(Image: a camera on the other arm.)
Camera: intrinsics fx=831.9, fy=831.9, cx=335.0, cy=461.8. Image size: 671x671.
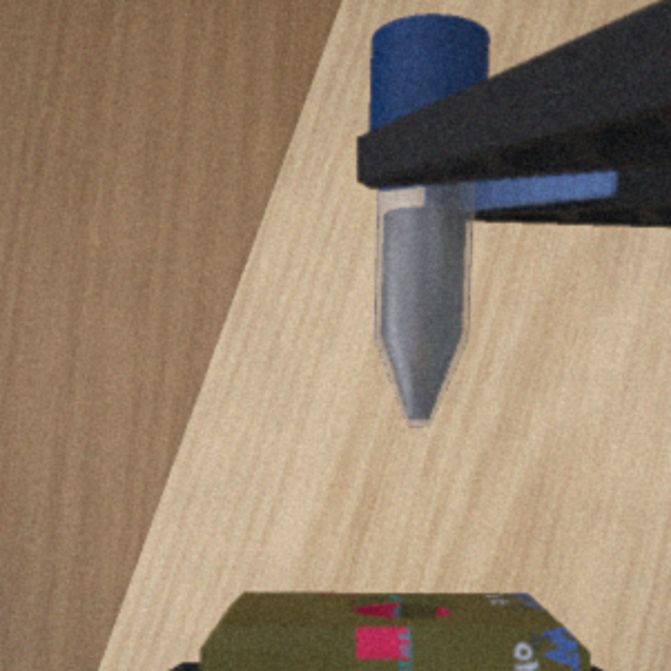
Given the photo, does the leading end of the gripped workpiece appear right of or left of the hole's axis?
Right
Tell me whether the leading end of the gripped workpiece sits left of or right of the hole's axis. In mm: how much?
Right, 1.9 mm
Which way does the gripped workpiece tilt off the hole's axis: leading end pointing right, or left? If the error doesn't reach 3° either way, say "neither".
neither
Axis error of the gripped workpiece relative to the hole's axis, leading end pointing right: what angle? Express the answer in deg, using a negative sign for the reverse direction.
-1
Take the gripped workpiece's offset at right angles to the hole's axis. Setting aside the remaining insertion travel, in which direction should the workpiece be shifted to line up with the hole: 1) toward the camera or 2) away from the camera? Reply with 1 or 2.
2
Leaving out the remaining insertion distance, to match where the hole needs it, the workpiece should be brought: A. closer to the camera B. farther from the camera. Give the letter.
B
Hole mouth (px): (402, 606)
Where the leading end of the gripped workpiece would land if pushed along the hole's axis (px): (417, 611)
